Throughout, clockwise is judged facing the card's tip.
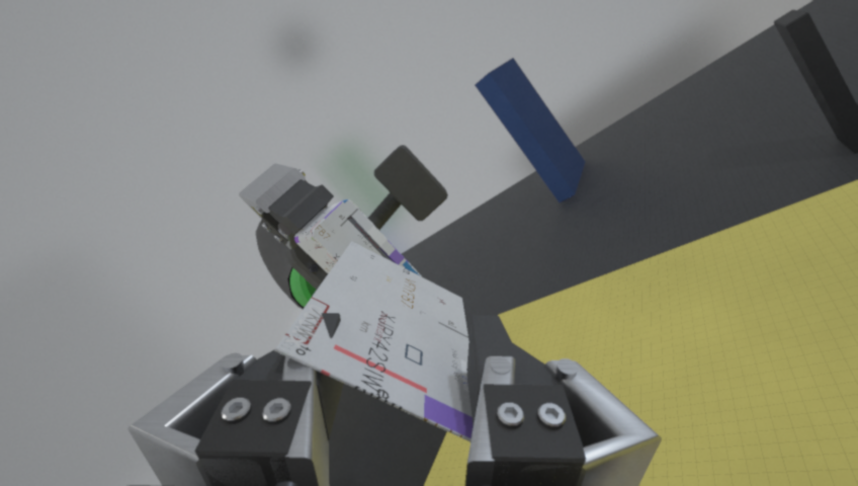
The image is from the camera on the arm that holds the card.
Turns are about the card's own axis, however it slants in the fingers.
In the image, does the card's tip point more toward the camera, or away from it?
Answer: Away

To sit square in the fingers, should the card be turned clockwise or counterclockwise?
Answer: Clockwise

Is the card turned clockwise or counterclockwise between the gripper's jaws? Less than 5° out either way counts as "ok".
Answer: Counterclockwise
